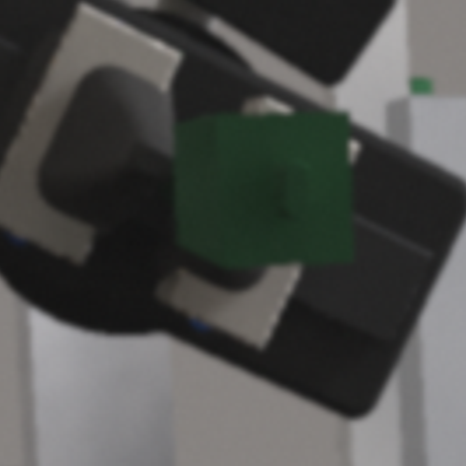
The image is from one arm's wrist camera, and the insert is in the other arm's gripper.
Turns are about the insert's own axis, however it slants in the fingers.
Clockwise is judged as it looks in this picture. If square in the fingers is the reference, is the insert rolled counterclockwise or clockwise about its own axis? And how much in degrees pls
counterclockwise, 28°
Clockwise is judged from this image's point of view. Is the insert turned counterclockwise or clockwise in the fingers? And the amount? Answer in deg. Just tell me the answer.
counterclockwise, 28°
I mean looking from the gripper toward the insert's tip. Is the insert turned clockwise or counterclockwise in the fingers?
clockwise
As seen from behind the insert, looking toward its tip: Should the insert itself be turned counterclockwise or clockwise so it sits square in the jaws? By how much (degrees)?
counterclockwise, 28°
